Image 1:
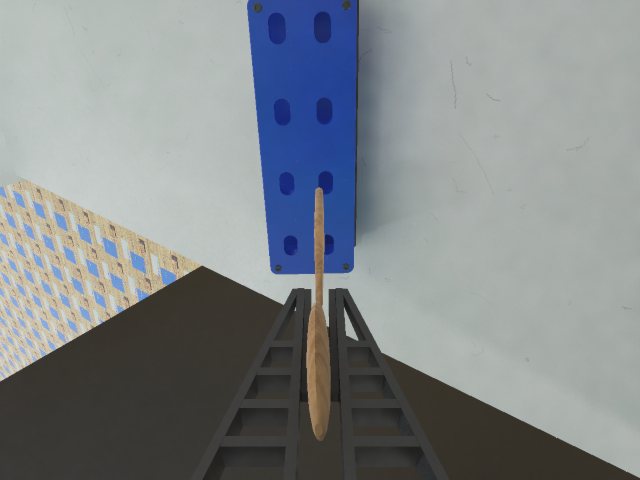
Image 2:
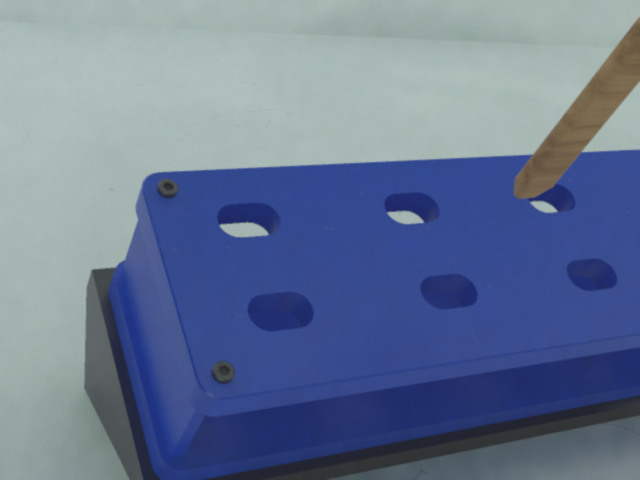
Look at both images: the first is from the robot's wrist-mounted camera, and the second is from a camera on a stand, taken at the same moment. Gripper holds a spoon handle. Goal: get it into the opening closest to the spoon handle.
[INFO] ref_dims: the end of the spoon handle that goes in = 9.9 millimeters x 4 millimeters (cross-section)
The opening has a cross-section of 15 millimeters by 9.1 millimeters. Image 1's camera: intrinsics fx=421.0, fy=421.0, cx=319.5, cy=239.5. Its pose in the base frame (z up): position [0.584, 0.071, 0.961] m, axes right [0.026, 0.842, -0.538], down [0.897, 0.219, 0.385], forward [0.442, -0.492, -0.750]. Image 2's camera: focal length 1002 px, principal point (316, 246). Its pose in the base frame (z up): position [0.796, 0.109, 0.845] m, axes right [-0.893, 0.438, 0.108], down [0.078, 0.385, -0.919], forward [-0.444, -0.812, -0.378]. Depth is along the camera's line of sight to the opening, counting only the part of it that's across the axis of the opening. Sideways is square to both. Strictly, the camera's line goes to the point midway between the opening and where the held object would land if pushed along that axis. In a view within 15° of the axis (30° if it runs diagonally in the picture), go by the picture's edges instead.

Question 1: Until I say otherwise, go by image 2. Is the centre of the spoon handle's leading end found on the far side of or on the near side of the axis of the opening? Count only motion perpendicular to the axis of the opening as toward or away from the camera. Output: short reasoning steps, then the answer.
Image 2: leading end at (525, 193), opening at (449, 291)
Image 1: leading end at (319, 193), opening at (325, 182)
Let g be the gap along the axis, d the offset away from image 2's camera, and s the offset to the right in image 2
s ≈ -0.4 mm
In image 2 it looks 26.0 mm out along the axis: 0.68 g + 0.73 d = 26.0
In image 1 it looks 5.7 mm out along the axis: 0.32 g - 0.78 d - 0.54 s = 5.7
Solving: g = 31.8 mm, d = 6.0 mm
Answer: far side
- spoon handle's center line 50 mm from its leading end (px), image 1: (319, 233)
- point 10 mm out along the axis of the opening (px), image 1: (326, 188)
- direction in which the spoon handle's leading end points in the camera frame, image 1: [0.00, -0.44, 0.90]
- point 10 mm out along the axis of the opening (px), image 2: (468, 267)
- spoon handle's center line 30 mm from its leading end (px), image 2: (602, 96)
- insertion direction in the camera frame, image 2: [-0.33, 0.57, 0.76]
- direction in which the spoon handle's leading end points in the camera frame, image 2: [-0.33, 0.57, 0.76]
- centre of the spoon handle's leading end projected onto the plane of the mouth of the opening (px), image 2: (459, 275)
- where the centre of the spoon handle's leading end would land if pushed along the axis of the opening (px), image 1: (319, 175)
